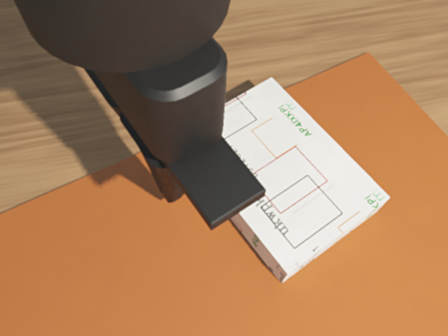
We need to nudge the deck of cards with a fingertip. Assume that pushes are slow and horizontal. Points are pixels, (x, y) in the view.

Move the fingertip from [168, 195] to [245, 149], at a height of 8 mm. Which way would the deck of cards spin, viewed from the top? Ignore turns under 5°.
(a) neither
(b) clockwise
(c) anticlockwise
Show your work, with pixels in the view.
In the view, it goes mostly right.
The center of mass is at [276, 172].
The push's line passes above the center of mass.
Pushing right, above the center of mass, turns it clockwise.
Answer: b
